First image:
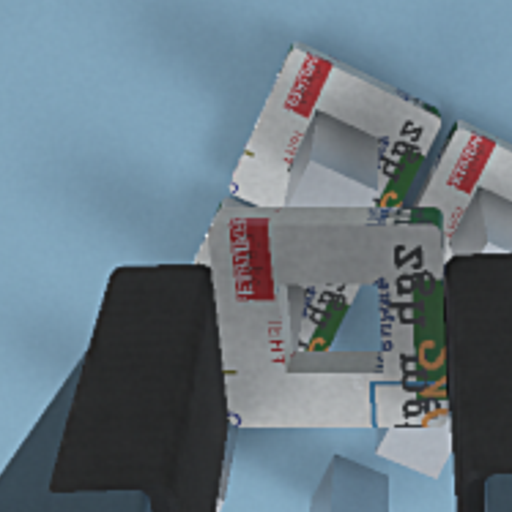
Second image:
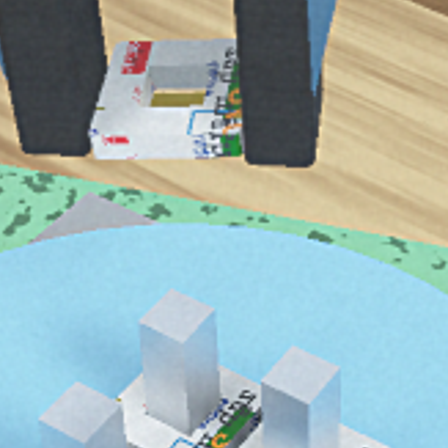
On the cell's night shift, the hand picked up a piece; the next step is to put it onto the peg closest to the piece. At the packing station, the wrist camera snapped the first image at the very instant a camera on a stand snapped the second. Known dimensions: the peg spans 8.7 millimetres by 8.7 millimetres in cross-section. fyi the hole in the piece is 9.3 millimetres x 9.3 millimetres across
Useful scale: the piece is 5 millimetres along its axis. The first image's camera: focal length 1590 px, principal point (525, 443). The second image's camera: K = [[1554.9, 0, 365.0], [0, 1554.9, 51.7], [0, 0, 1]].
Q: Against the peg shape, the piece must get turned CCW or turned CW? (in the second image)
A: CW
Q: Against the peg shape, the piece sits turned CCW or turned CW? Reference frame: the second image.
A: CCW
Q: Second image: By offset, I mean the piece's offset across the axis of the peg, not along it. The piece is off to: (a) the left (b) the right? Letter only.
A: b
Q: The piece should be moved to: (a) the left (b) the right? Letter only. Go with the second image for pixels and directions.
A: a
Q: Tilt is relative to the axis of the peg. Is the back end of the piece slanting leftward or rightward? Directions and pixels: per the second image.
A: It slants leftward.
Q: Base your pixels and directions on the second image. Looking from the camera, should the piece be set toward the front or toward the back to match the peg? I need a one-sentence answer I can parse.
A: It should be set toward the front.
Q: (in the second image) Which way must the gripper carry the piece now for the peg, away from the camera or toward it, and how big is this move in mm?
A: Toward the camera, 2.1 mm.
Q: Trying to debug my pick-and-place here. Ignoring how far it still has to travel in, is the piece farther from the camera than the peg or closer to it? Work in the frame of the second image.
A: Farther
